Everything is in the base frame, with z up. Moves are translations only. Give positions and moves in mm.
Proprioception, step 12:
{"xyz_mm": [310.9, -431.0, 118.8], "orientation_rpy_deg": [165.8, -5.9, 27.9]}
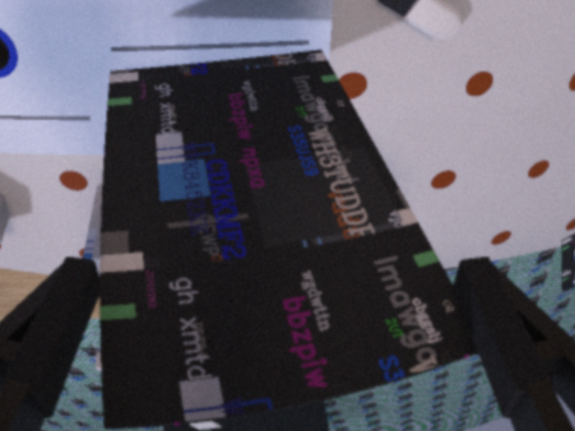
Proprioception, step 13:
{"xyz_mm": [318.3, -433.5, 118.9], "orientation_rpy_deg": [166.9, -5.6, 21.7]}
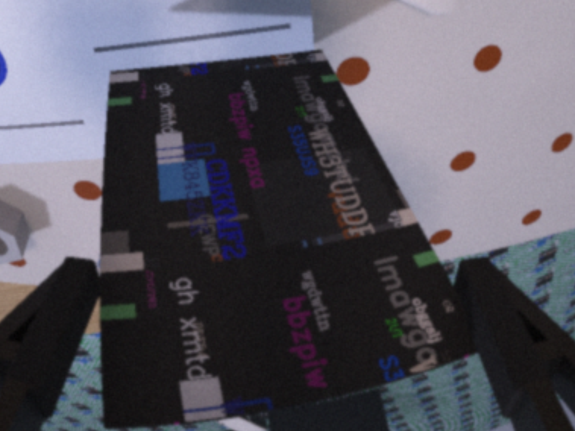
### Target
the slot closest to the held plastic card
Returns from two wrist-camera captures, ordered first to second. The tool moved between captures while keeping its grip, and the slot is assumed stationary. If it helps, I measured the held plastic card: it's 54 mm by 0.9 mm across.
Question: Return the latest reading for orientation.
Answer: [166.9, -5.6, 21.7]
